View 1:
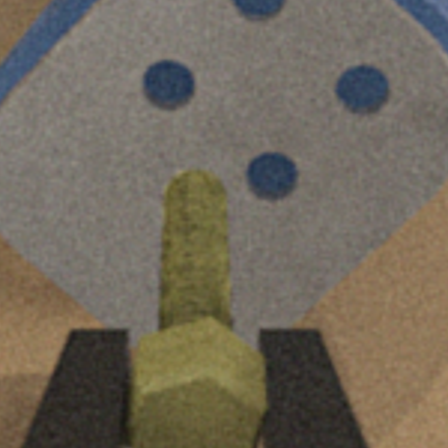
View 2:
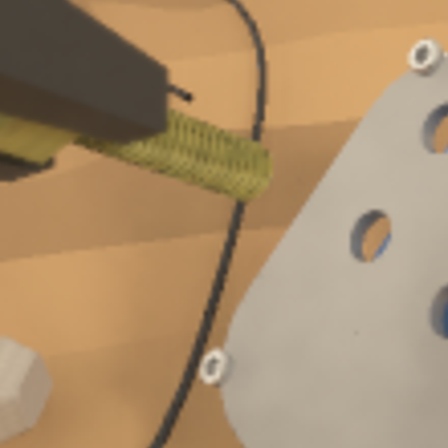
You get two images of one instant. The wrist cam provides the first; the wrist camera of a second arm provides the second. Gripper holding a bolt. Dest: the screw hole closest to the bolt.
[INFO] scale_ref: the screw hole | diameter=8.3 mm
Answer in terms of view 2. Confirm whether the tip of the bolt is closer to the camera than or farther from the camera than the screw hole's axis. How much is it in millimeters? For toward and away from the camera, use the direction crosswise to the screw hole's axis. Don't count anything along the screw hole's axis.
Closer, 5.3 mm
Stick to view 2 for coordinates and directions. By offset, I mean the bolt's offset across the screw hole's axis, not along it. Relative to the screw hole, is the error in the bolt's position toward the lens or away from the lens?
Toward the lens
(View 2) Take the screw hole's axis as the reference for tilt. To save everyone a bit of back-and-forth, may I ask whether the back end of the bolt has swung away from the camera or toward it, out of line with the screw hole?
Toward
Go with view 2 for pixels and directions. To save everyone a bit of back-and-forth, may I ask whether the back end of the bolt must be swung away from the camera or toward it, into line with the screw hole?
Away
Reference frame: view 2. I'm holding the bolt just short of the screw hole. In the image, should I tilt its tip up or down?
Down
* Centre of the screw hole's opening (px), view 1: (168, 85)
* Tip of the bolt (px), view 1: (195, 194)
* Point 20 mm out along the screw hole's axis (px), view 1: (158, 148)
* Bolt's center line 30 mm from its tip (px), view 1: (195, 378)
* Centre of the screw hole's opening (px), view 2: (370, 235)
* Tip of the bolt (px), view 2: (251, 172)
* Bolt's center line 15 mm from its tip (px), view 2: (161, 139)
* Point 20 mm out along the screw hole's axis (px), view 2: (274, 194)
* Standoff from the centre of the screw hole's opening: 29.2 mm
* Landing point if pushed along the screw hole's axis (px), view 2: (396, 237)
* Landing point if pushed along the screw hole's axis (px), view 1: (202, 94)
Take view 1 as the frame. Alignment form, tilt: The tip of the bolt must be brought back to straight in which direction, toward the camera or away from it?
The tip must be brought back 5° away from the camera.
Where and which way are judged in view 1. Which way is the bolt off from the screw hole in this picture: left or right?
right
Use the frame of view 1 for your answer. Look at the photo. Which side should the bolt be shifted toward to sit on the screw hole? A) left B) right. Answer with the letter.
A
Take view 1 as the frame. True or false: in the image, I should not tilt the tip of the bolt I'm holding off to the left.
True
